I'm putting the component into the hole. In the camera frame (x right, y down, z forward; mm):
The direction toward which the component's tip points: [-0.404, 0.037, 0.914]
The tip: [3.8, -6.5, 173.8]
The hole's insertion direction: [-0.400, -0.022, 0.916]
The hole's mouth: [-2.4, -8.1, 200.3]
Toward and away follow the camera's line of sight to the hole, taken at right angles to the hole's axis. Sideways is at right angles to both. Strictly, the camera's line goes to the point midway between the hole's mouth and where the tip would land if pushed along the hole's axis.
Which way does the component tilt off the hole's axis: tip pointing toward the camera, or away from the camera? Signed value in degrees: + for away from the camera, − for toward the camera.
0
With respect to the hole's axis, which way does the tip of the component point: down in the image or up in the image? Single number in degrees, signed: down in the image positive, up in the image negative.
+3
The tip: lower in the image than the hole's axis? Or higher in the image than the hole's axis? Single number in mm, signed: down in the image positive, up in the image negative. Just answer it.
+0.8
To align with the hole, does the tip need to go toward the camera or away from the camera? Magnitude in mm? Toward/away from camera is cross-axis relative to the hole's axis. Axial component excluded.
away, 4.9 mm
